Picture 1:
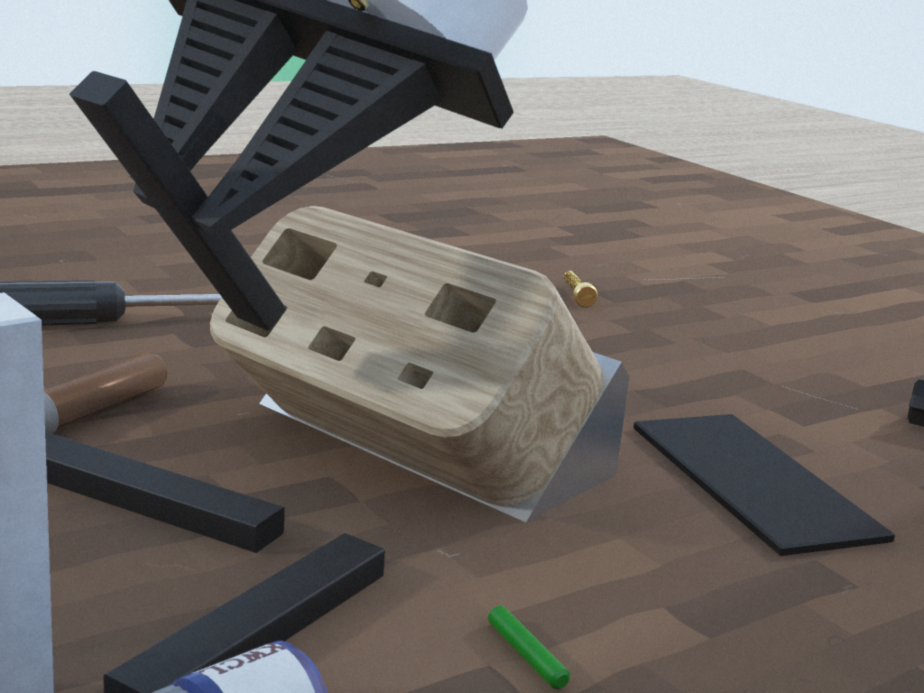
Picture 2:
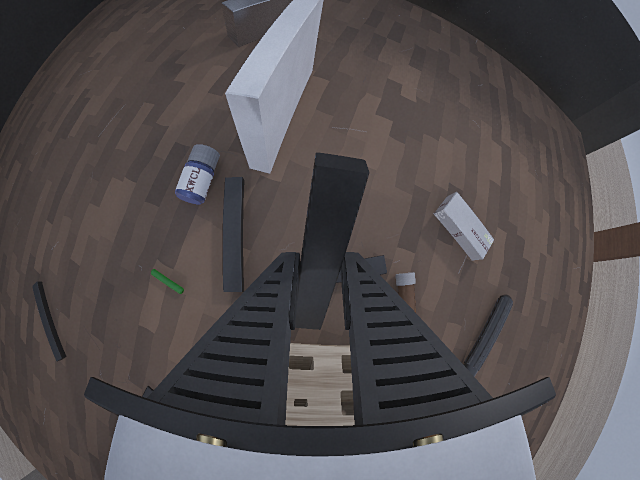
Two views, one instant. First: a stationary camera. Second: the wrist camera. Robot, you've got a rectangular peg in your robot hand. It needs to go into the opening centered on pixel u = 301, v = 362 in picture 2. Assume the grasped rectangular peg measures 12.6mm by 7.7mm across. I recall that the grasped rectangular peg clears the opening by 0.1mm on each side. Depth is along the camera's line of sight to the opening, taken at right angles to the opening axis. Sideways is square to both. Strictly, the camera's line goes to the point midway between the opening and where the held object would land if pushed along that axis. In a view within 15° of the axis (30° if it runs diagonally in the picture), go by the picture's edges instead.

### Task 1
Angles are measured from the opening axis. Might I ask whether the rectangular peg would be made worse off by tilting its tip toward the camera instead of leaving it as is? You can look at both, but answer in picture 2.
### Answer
No
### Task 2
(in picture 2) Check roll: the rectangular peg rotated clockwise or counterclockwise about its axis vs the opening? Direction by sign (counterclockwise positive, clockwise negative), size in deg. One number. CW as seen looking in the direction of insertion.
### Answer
-2
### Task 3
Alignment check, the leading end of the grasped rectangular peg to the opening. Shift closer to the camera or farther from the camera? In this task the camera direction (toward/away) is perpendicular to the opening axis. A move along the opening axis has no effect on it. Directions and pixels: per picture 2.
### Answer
closer
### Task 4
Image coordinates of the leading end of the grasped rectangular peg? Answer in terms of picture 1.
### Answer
(261, 312)
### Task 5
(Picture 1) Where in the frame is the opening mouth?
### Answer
(331, 343)
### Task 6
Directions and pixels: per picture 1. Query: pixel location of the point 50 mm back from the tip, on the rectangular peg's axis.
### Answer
(160, 173)
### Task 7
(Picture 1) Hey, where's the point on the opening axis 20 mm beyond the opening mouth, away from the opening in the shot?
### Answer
(296, 301)
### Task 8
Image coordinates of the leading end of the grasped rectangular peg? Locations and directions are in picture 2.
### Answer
(307, 321)
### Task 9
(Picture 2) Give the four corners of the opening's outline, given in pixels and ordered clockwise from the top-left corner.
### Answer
(289, 355), (313, 356), (313, 370), (288, 369)
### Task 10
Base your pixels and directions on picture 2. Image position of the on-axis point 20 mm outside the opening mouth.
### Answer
(304, 345)
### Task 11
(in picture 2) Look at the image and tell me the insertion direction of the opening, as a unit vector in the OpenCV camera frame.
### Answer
[-0.14, 0.78, 0.61]
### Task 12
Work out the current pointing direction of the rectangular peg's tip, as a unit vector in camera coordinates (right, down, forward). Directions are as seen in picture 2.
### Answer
[-0.14, 0.72, 0.68]
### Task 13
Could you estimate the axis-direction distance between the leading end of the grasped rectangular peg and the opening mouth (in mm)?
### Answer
27 mm
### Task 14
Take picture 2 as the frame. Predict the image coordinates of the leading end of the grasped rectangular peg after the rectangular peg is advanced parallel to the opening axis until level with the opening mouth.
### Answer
(302, 348)
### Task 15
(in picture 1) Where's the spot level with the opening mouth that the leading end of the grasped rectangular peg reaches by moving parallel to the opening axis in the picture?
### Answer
(312, 369)
